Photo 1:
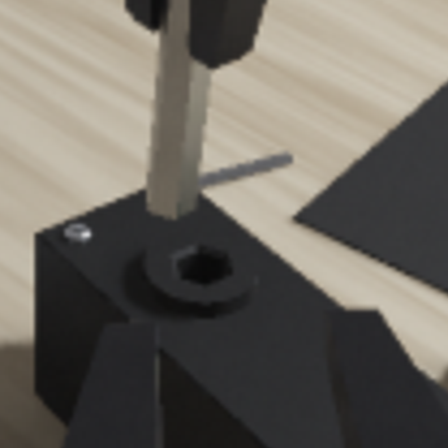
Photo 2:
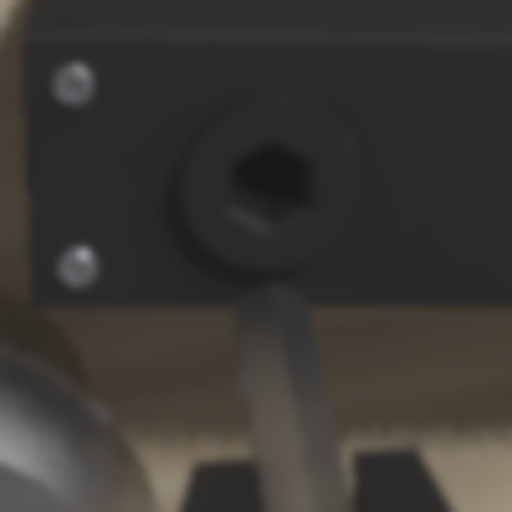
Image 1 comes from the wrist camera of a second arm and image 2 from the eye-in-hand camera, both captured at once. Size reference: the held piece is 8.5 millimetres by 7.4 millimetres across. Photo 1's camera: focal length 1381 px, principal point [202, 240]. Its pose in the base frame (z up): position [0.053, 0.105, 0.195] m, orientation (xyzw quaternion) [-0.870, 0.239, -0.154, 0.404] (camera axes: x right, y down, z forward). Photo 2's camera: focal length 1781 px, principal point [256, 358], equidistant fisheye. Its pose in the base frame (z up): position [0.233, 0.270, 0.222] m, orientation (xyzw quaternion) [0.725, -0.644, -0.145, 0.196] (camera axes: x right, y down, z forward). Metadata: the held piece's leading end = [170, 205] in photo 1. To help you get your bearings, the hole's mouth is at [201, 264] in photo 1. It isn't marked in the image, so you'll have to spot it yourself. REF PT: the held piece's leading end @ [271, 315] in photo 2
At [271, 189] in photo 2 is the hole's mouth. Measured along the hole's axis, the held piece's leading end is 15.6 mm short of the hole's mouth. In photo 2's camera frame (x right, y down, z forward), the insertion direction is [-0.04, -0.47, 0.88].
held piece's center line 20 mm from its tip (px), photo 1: [180, 102]
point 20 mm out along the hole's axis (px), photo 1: [210, 169]
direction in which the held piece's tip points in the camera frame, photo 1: [-0.10, 0.76, 0.64]
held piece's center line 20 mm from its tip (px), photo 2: [288, 412]
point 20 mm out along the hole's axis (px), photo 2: [281, 267]
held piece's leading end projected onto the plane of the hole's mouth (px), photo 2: [264, 252]
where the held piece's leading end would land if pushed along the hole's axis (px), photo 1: [164, 278]

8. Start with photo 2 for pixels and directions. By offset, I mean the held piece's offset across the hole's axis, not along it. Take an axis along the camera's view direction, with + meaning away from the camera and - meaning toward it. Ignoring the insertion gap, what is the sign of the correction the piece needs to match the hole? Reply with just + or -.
-

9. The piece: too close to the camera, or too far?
Too far

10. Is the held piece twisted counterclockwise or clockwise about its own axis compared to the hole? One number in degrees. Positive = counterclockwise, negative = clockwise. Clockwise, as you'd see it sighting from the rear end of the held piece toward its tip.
4

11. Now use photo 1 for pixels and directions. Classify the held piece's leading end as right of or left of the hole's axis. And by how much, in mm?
6.1 mm left

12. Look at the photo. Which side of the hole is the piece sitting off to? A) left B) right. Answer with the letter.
A
